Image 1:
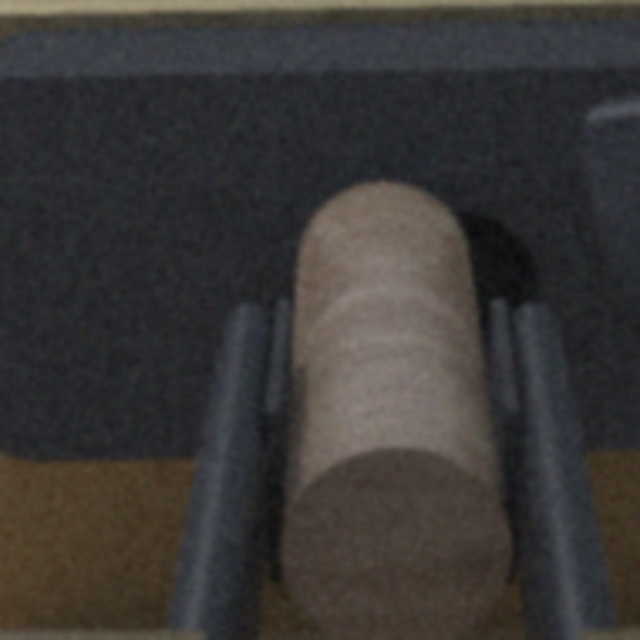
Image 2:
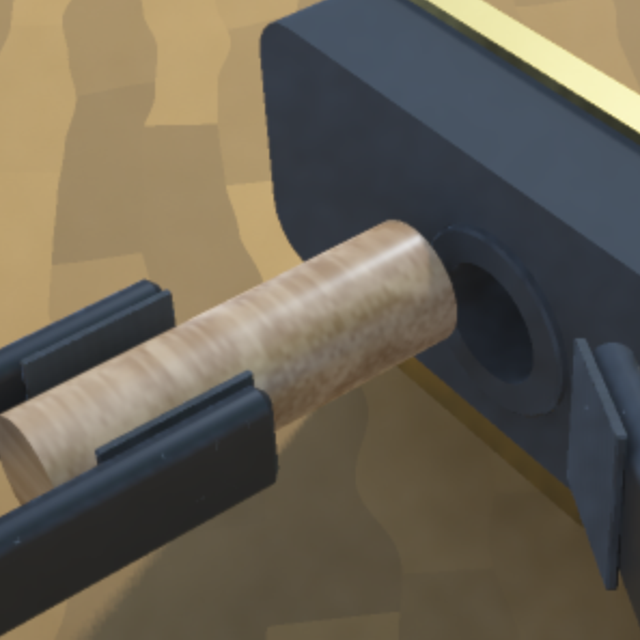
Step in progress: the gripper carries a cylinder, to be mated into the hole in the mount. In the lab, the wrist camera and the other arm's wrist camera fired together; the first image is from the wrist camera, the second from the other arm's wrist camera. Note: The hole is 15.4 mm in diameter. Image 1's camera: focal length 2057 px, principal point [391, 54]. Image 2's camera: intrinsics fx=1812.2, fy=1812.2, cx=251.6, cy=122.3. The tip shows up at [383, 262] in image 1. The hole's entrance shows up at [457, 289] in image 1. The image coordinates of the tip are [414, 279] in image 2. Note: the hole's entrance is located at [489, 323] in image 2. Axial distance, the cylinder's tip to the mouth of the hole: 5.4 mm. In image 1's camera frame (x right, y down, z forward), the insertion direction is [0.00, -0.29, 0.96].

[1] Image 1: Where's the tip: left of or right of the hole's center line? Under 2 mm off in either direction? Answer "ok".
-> left
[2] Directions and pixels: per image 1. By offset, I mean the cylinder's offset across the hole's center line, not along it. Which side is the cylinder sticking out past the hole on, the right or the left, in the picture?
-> left
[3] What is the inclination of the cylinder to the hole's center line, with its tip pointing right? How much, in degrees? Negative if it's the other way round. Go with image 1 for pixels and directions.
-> -1.0
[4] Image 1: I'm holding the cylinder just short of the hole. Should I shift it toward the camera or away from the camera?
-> I should shift it away from the camera.
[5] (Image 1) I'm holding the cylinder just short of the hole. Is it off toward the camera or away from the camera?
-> It's off toward the camera.
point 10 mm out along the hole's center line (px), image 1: [461, 334]
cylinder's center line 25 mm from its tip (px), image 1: [388, 382]
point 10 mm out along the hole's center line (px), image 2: [420, 360]
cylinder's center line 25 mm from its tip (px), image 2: [236, 373]
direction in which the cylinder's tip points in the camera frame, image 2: [0.82, -0.37, 0.44]
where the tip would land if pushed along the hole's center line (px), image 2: [451, 260]
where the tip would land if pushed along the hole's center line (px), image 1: [383, 239]
